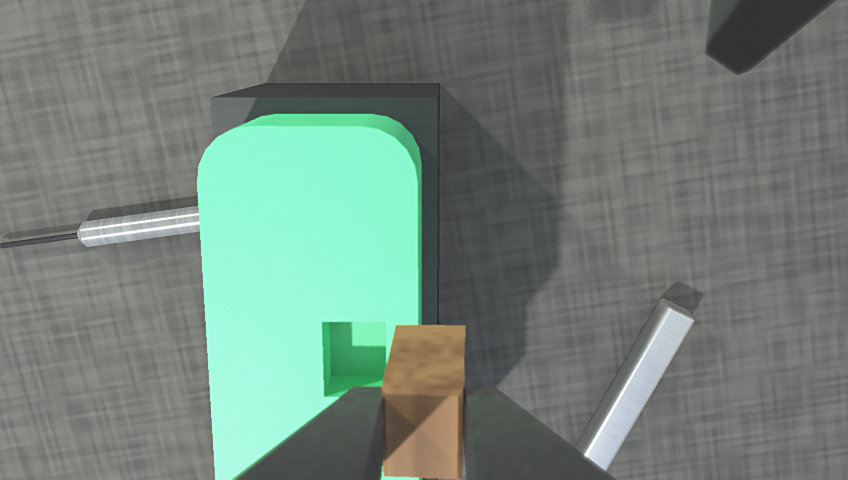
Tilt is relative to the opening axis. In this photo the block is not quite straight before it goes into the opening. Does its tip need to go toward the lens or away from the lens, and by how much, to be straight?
Away from the lens, 5°

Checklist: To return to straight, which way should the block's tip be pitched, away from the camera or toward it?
The tip should be pitched 5° away from the camera.

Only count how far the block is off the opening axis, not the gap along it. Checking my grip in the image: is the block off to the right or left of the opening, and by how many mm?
Right, 15 mm

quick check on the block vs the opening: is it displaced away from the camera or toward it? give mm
toward the camera, 10 mm

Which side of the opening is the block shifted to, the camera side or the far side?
The camera side, 10 mm.

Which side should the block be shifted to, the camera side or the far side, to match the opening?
The far side, 10 mm.
